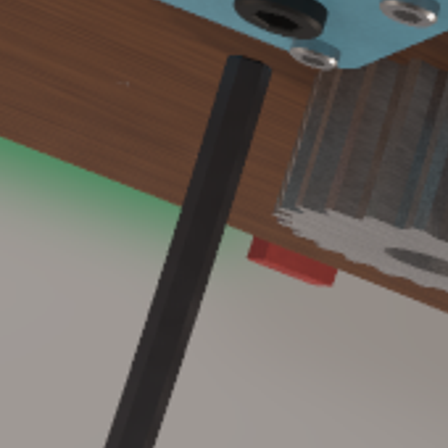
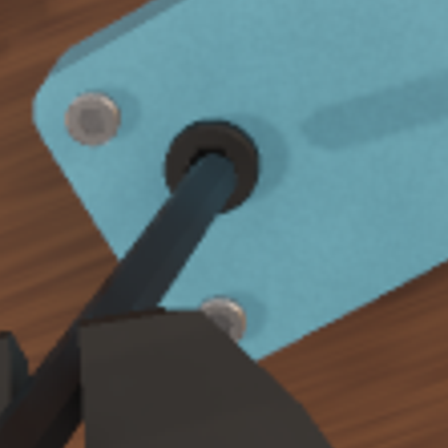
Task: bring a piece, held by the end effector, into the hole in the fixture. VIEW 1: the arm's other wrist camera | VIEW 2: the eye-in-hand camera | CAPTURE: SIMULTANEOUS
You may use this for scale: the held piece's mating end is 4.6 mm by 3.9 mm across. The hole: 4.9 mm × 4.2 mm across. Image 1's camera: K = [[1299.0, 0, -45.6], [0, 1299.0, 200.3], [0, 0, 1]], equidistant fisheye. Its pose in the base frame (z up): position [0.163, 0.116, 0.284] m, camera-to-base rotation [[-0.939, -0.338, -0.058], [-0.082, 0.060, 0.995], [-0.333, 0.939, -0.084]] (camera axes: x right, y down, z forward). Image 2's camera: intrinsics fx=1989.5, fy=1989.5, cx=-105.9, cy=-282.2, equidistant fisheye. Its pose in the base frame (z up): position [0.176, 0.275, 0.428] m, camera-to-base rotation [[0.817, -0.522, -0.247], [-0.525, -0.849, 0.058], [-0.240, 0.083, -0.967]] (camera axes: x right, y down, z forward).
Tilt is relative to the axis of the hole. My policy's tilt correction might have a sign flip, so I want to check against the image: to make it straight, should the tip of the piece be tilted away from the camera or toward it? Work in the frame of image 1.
The tip should be tilted away from the camera.
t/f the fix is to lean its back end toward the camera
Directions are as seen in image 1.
true
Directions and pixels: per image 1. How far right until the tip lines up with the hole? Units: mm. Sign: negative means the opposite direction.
+1.3
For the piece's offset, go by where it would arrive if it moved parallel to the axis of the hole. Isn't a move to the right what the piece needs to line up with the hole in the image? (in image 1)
Yes
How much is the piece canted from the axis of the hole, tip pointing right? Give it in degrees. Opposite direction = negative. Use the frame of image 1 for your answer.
-1
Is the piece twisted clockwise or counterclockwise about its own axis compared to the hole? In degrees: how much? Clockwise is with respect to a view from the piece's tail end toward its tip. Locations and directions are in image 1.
clockwise, 20°
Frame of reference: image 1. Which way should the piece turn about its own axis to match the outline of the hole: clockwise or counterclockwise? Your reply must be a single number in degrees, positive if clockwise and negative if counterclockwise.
-20
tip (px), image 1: (250, 61)
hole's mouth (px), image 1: (276, 22)
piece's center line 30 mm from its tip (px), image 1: (157, 362)
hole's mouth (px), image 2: (210, 171)
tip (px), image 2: (214, 175)
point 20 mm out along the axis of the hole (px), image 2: (190, 242)
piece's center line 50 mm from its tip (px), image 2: (90, 351)
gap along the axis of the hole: 4.4 mm
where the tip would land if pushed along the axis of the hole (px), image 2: (218, 161)
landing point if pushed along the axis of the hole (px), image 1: (264, 18)
